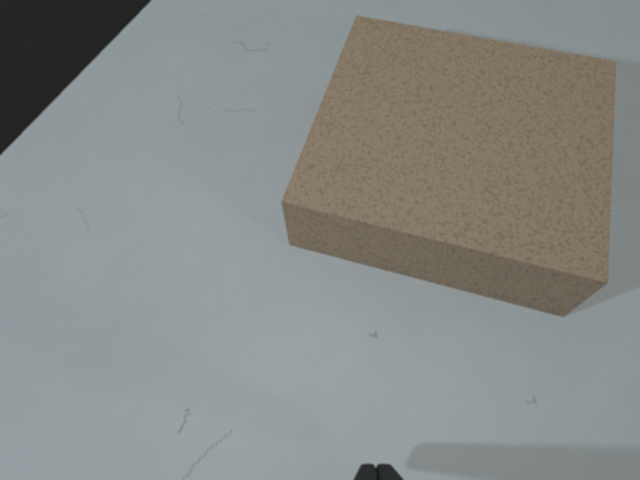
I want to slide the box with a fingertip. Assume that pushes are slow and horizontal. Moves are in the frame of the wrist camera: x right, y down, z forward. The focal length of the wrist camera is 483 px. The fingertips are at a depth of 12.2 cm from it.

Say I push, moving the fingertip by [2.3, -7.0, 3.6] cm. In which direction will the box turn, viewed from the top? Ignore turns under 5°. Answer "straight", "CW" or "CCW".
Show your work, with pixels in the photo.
The push goes from [375, 472] to [434, 204].
In the photo, it goes mostly up.
The center of mass is at [451, 154]. Projected to the push's height, it's at [448, 162].
The push's line passes through the center of mass.
Pushing up, through the center of mass, slides it with almost no turn.
Answer: straight
